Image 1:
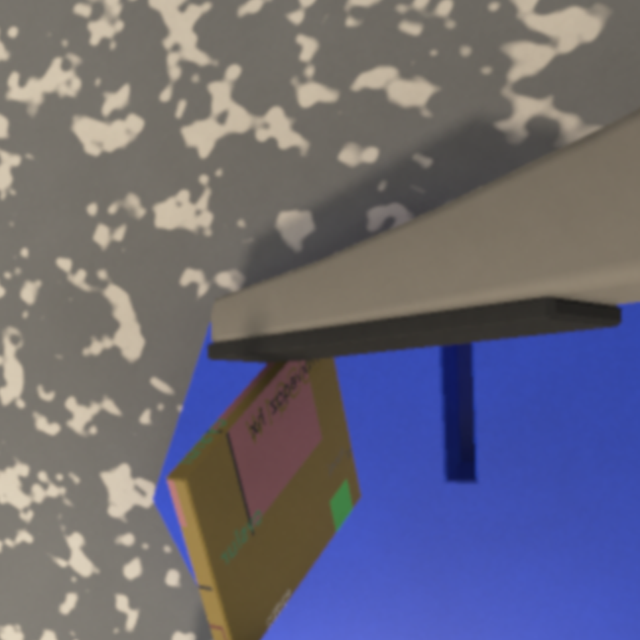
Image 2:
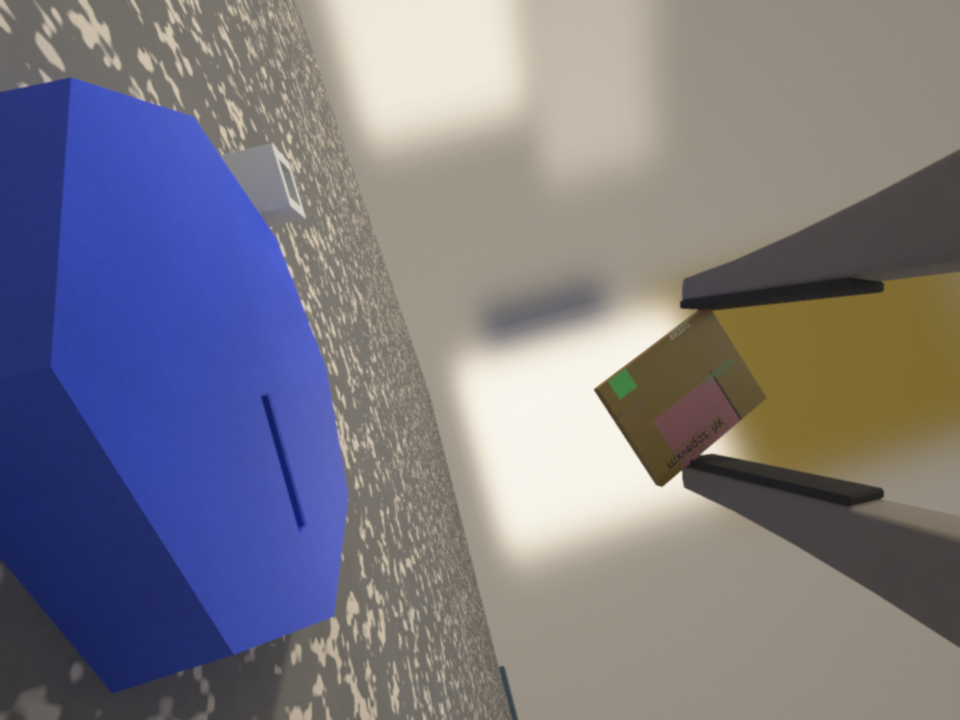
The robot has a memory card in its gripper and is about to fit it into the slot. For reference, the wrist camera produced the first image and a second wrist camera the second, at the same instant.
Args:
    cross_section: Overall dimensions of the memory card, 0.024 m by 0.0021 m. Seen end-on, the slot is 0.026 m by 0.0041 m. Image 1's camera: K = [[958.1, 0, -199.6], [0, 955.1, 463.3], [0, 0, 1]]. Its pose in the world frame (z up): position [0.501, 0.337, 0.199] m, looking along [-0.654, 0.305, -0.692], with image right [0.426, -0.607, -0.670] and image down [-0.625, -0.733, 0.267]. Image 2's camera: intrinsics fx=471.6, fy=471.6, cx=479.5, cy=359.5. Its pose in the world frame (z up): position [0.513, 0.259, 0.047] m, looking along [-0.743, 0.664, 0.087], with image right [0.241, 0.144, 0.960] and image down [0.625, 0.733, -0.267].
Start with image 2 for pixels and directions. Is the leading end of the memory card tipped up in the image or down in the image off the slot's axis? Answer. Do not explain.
Down
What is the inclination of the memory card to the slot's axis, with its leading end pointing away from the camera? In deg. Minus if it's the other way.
-5
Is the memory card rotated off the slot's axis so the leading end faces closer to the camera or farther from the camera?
Closer
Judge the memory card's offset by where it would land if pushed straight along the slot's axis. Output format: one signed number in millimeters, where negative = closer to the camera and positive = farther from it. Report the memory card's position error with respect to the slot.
3
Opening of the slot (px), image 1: x=458, y=406
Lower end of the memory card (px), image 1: x=335, y=410
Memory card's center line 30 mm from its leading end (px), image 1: x=213, y=566
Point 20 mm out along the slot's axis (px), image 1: x=432, y=436
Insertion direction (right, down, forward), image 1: [0.67, -0.27, 0.69]
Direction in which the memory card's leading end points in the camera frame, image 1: [0.68, -0.55, 0.48]
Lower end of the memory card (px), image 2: x=627, y=438
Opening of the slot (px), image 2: x=284, y=461
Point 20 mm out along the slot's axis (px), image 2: x=388, y=432
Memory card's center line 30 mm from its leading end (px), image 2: x=728, y=356
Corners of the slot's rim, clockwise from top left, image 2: x=261, y=396, x=269, y=394, x=306, y=524, x=299, y=532
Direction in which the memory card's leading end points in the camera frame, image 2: [-0.80, 0.55, -0.23]
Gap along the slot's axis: 65 mm
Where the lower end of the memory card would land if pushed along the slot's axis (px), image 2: x=306, y=535
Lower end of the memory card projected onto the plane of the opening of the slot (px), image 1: x=449, y=318
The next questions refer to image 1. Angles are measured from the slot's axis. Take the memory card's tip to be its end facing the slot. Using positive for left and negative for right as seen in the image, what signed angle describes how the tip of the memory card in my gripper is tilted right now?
-4°
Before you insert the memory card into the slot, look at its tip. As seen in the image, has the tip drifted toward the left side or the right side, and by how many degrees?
The right side, 4 degrees
